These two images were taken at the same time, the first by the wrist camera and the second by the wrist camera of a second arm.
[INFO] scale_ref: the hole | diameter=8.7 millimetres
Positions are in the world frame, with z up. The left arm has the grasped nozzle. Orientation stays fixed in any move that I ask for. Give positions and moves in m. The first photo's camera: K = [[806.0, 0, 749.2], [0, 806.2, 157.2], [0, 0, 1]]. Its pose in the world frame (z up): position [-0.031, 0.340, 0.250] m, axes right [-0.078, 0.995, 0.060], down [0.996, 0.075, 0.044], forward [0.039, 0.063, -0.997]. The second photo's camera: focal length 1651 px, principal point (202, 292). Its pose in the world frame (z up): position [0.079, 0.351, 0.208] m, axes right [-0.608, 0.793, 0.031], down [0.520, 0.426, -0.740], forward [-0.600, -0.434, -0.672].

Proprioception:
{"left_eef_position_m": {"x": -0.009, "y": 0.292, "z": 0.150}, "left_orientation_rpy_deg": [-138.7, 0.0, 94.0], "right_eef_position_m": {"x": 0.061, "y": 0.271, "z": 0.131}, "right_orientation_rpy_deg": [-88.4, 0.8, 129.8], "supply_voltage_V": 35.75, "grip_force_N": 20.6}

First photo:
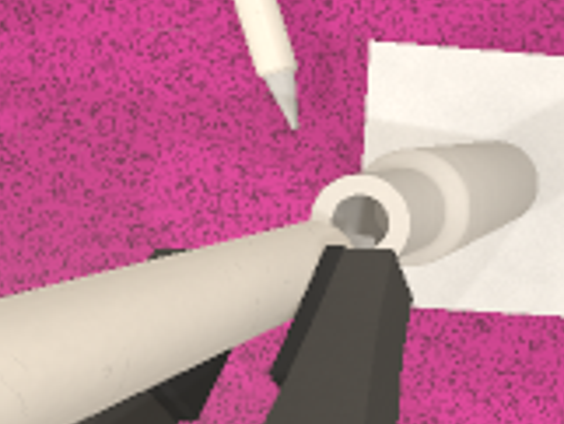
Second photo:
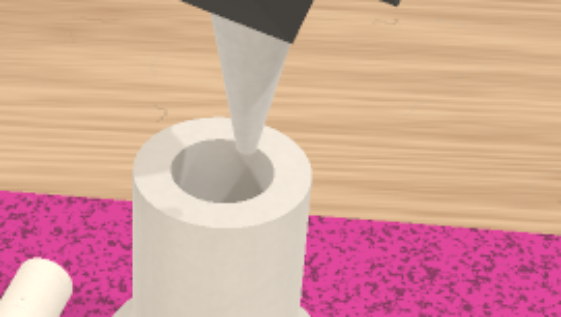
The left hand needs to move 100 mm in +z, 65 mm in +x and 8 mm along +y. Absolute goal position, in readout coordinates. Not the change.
{"x": 0.056, "y": 0.300, "z": 0.250}
